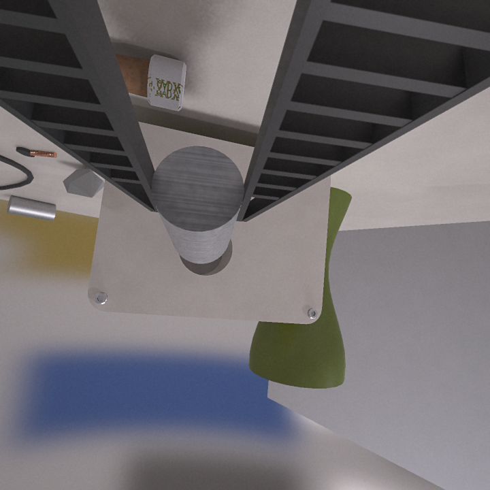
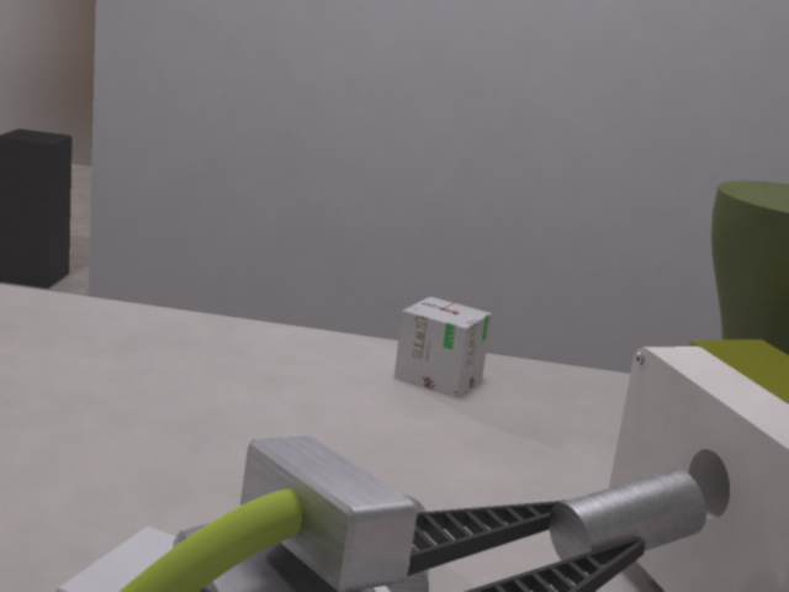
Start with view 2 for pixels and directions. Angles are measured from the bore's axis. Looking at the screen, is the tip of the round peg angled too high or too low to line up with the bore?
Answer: Too high
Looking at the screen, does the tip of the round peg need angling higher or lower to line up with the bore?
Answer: Lower
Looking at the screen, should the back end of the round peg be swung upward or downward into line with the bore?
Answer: upward
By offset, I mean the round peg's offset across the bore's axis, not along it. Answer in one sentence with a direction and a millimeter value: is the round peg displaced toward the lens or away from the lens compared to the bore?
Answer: It is displaced 2 mm toward the lens.
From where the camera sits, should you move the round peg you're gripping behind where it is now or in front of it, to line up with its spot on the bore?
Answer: Behind
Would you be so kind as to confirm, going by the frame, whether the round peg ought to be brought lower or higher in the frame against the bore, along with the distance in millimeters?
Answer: Higher, 6 mm
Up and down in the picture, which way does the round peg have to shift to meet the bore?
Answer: Up
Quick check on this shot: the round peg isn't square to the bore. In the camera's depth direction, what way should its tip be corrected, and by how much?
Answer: Toward the camera, 4°
